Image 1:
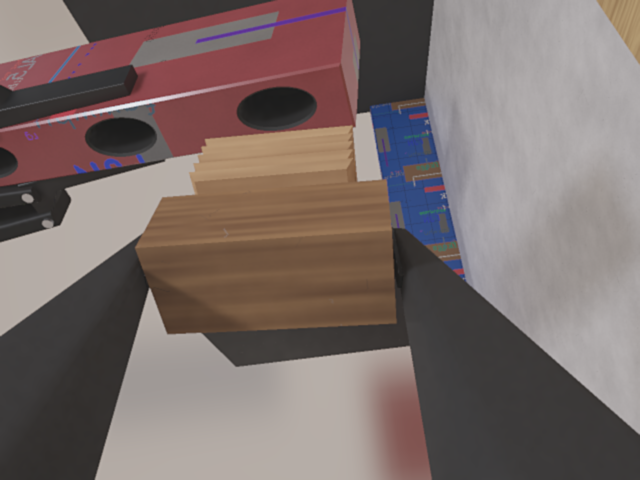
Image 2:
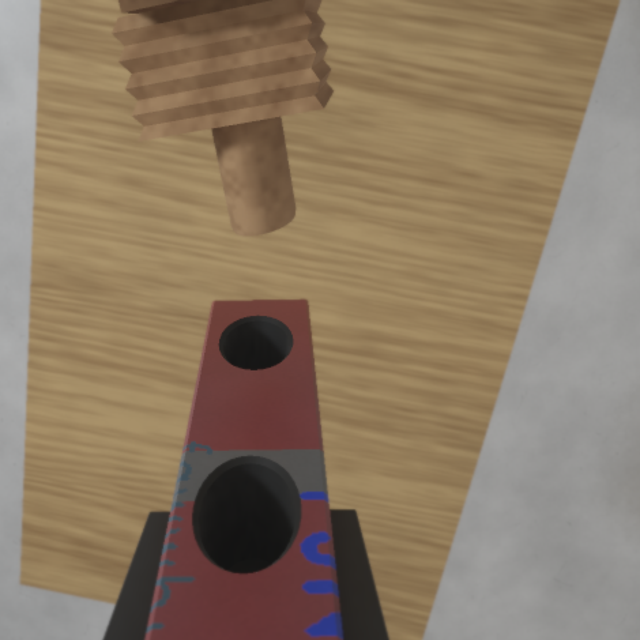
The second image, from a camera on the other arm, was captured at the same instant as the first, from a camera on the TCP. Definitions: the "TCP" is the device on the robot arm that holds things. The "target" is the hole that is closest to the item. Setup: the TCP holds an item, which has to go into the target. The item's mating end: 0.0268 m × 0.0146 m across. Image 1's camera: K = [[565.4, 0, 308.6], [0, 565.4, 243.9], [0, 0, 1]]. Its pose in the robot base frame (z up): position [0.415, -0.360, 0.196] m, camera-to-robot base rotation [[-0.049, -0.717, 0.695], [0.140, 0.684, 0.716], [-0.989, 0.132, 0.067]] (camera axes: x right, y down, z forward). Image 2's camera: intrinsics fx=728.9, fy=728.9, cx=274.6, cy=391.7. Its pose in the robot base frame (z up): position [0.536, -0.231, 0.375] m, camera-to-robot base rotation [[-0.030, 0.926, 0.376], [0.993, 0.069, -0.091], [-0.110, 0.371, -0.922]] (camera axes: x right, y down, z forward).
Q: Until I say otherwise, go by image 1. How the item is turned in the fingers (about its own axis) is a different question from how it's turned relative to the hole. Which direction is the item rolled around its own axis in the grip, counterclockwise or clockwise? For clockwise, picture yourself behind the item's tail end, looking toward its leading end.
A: Counterclockwise

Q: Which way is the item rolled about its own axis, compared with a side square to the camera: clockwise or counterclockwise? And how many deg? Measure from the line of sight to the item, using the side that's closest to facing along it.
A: Counterclockwise, 17°

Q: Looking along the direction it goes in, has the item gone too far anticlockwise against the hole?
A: No

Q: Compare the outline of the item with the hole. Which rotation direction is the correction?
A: Counterclockwise

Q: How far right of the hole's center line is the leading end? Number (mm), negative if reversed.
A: 8.9

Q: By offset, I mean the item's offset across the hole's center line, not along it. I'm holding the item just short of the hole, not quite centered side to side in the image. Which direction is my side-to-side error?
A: Rightward.

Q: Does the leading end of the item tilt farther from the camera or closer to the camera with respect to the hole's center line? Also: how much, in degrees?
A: Farther, 10°

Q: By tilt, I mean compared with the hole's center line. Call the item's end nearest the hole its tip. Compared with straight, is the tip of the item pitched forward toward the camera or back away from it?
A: The tip is pitched back away from the camera.

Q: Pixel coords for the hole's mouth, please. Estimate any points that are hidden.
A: [276, 109]

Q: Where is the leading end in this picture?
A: [294, 154]

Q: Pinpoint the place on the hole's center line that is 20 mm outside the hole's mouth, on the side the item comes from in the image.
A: [268, 142]

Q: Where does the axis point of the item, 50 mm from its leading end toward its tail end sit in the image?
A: [277, 245]

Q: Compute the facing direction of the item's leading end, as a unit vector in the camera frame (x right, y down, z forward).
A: [0.06, -0.58, 0.81]

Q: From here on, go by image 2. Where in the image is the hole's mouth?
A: [256, 340]

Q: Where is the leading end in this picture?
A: [264, 221]

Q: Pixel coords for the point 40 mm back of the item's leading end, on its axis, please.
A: [229, 26]

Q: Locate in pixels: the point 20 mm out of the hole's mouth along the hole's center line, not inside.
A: [253, 258]

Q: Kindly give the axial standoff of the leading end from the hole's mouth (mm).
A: 25.7 mm

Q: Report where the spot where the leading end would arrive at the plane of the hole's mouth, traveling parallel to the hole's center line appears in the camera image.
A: [267, 325]

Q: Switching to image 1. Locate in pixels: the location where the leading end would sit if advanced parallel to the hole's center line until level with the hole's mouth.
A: [301, 111]
